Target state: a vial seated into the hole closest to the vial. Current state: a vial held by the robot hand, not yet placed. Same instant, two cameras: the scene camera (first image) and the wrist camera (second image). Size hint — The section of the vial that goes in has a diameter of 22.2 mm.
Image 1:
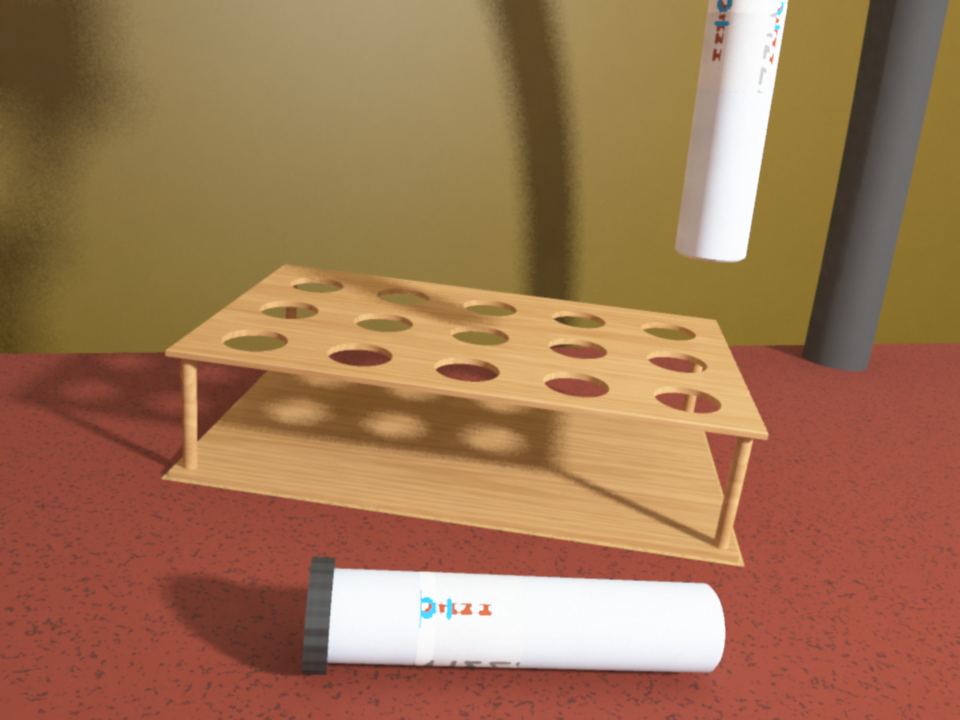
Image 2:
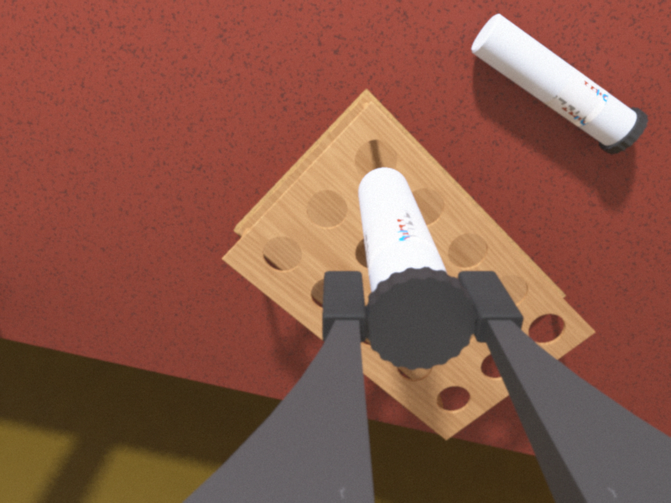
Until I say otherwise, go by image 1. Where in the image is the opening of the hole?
x=687, y=399

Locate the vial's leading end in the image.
x=709, y=255

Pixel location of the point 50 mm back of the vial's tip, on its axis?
x=733, y=94

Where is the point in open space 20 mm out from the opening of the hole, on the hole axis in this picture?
x=698, y=344

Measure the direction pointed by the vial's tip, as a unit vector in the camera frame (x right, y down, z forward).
[-0.07, 0.95, 0.31]

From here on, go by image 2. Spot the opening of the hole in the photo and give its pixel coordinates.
x=375, y=161

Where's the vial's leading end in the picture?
x=383, y=191

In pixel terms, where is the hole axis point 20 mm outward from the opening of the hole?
x=378, y=169

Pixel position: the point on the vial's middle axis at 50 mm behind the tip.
x=396, y=238

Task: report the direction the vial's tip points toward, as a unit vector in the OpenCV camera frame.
[0.00, -0.44, 0.90]

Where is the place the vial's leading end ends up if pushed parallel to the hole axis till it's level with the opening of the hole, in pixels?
x=375, y=166

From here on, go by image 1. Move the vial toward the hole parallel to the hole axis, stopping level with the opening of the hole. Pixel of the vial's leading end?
x=681, y=396

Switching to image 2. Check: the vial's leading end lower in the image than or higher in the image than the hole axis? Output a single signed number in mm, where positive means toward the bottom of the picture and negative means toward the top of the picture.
2.9

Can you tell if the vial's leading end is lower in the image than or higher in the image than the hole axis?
lower

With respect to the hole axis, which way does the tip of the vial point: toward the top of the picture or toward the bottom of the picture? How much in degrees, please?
up, 3°

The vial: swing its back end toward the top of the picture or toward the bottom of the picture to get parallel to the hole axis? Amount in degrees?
up, 3°
